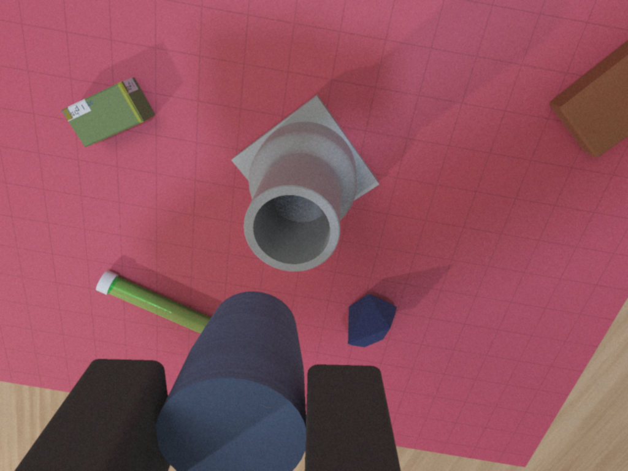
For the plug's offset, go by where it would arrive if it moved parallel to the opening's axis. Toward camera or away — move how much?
4 mm toward the camera.
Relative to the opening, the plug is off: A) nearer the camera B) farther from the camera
B
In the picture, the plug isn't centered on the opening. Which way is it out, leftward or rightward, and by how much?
Leftward, 3 mm
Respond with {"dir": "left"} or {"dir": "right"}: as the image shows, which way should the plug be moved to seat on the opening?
{"dir": "right"}
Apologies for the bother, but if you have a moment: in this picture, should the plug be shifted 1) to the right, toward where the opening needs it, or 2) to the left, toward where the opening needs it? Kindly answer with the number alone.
1
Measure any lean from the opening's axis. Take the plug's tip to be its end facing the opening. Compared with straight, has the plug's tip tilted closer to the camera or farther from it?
Farther from the camera.
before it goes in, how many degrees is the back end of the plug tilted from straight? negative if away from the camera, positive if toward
+5.8°
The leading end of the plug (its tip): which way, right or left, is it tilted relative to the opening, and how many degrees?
Left, 2.5°
